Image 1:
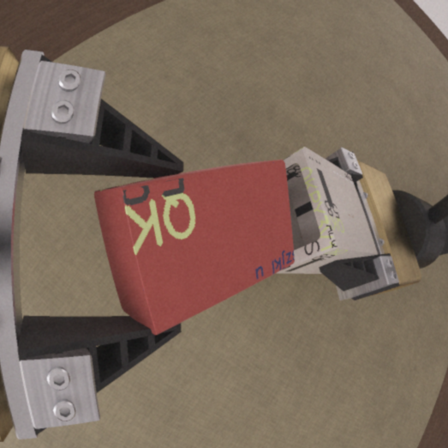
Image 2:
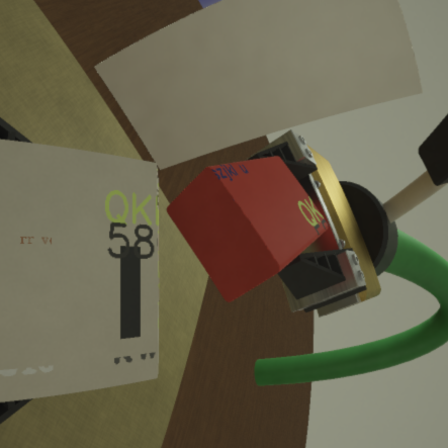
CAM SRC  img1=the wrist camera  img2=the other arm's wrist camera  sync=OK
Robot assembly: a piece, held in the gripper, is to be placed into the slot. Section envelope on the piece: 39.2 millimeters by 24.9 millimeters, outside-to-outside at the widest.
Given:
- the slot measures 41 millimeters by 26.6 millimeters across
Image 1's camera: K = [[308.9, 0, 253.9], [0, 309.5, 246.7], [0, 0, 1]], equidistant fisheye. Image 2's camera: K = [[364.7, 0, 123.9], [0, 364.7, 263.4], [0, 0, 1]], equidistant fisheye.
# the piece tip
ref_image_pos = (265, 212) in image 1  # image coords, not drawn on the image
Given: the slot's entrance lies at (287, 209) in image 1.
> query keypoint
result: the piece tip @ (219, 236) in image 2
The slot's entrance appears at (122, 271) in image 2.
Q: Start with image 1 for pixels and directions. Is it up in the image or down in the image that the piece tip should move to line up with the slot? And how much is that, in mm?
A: Up, 3.8 mm

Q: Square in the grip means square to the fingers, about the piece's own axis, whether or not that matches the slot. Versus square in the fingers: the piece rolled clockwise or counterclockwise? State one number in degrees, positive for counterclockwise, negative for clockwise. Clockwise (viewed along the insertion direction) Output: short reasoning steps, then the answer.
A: Across its tip, its midline runs from (259, 161) to (270, 260)
Square in the fingers, that would run from (255, 162) to (274, 260)
So it's rolled about 7° clockwise
Final answer: -7

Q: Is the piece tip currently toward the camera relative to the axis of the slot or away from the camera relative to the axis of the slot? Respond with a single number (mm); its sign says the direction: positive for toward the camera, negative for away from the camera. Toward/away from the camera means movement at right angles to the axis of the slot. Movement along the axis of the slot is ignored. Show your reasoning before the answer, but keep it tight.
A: Image 1: tip at (265, 212), slot at (287, 209)
Image 2: tip at (219, 236), slot at (122, 271)
Let g be the gap along the axis, d the offset away from image 1's camera, and s the offset downward in image 1
s ≈ 3.8 mm
In image 1 it looks 8.0 mm out along the axis: 0.6 g + 0.8 d - 0.02 s = 8.0
In image 2 it looks 30.8 mm out along the axis: 0.86 g - 0.41 d - 0.3 s = 30.8
Solving: g = 30.9 mm, d = -13.1 mm
Final answer: +13.1

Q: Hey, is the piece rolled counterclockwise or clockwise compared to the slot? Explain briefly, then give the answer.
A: Across its tip, its midline runs from (259, 161) to (270, 260)
Matched to the slot, that would run from (243, 168) to (287, 258)
So it's rolled about 27° clockwise
Final answer: Clockwise

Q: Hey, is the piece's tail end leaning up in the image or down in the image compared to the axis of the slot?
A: Down

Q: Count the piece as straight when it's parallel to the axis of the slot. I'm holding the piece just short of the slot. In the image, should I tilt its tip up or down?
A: Down
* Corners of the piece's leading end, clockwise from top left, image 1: (237, 163), (285, 159), (295, 264), (249, 255)
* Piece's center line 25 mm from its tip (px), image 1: (215, 228)
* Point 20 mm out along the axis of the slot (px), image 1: (261, 201)
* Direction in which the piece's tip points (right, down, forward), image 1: [0.69, -0.29, 0.66]
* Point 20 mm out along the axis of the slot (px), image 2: (177, 271)
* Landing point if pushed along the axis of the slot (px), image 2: (138, 230)
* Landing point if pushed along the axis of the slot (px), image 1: (307, 222)

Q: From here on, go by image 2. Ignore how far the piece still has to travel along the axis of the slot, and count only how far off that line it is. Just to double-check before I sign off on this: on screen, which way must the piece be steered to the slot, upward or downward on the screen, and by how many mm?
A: Downward, 11.3 mm

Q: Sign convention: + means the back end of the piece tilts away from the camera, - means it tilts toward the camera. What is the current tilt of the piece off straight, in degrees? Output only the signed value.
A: +13

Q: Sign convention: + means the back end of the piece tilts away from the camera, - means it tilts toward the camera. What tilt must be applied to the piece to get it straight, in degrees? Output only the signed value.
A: -13
